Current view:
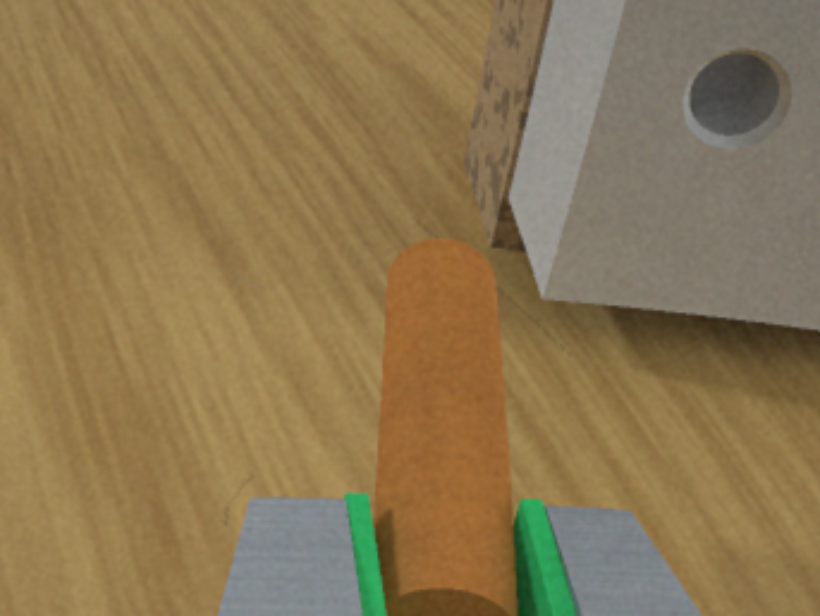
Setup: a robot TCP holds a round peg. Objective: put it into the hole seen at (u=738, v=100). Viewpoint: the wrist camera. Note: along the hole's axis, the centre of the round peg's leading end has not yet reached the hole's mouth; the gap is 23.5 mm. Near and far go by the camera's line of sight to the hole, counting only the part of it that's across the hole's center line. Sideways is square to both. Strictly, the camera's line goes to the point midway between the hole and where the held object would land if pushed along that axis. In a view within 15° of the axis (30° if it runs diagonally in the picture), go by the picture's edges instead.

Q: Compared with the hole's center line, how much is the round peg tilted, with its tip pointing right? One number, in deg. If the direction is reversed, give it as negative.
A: 4

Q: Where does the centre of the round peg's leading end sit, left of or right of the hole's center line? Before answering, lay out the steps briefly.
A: Tip at (441, 284), hole at (738, 100)
Gap along the axis ≈ 23.5 mm
Pushed straight in, it lands at (409, 155)
Its miss has a component of 321.8 px left
Scale that way ≈ 8.81 px/mm
Offset = 321.8 / 8.81 = 36.5 mm
Answer: left

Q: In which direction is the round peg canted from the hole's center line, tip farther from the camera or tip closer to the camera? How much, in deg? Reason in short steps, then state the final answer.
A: Tip at (441, 284)
30 mm back along its center line: (443, 503)
If it were straight, that would be at (493, 529)
The difference has a component of 38.7 px closer to the camera
At about 8.76 px/mm, that's 38.7 / 8.76 = 4.4 mm
Its back end leans asin(4.4 / 30) = 8° that way, so its tip points farther from the camera
Answer: 8° farther

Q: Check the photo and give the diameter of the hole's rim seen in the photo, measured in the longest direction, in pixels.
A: 93

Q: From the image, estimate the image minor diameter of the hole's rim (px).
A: 80

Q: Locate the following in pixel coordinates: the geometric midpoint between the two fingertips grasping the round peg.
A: (435, 536)
